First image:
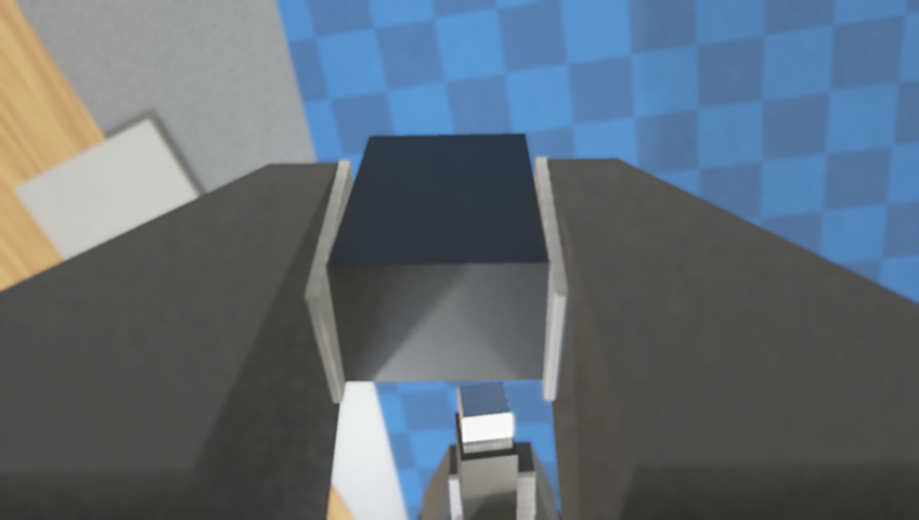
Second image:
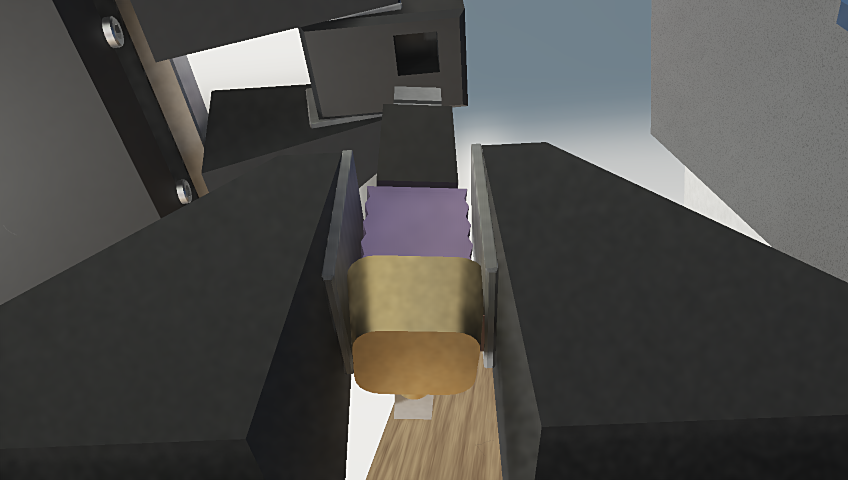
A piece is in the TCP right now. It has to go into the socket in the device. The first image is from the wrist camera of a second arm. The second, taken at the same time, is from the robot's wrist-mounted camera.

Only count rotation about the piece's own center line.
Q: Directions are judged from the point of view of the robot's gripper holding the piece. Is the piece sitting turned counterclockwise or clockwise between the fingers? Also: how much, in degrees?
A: 5 deg clockwise

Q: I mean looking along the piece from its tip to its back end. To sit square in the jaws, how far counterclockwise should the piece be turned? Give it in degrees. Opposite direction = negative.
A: -5

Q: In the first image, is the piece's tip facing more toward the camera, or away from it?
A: toward
